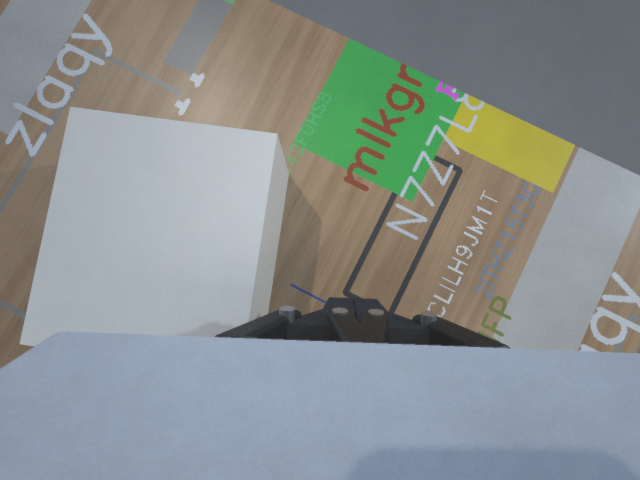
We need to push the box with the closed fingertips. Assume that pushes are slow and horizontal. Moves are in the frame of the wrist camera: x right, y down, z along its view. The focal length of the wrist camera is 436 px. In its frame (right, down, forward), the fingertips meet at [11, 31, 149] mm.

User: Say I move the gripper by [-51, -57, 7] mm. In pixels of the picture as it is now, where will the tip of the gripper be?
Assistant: [207, 166]

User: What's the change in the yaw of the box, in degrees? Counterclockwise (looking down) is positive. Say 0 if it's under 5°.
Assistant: 21

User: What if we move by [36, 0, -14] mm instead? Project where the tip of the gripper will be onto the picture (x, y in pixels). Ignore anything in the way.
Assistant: [470, 339]
